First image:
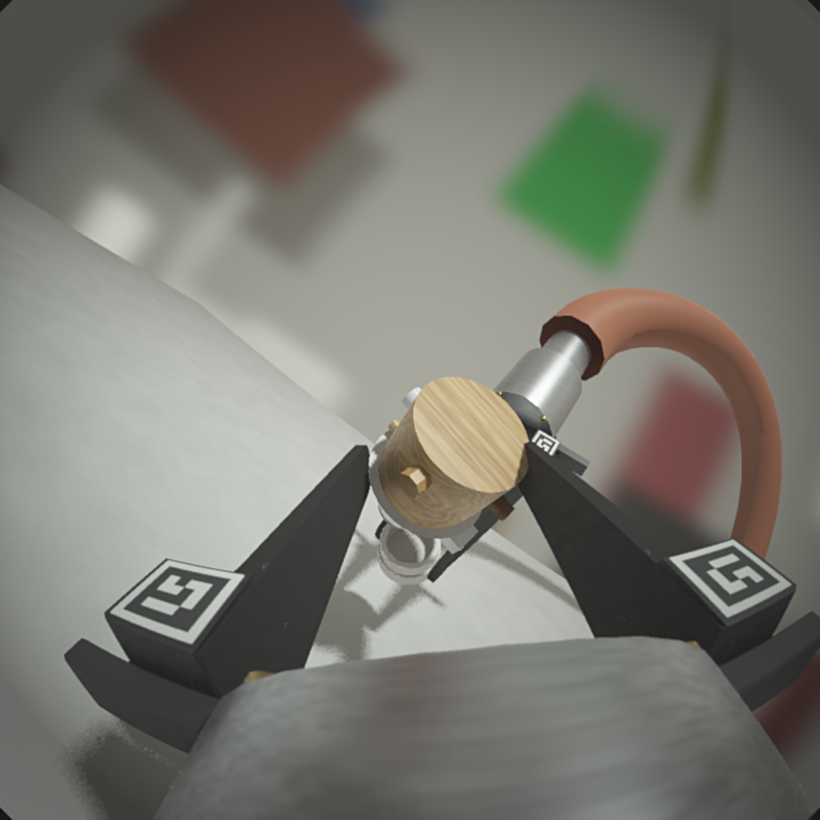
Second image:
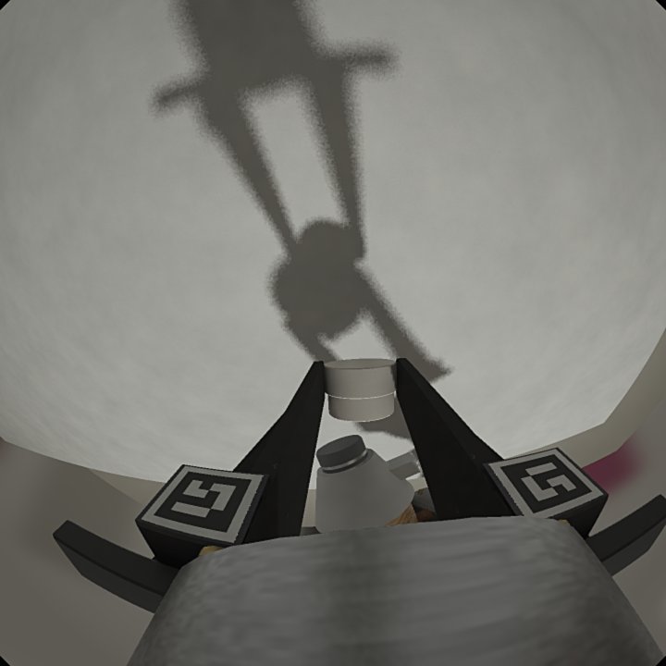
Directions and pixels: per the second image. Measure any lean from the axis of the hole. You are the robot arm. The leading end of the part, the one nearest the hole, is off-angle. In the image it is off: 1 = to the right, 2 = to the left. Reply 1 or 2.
2
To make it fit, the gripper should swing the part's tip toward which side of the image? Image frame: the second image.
Right
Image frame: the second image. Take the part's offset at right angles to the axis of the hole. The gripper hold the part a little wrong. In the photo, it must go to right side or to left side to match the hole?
Right side
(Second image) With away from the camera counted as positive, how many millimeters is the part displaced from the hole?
-4.3 mm
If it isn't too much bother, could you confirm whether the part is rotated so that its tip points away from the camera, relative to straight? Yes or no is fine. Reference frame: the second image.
Yes
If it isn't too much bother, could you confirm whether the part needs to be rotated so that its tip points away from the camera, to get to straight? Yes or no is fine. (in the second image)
No
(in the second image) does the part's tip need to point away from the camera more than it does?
no
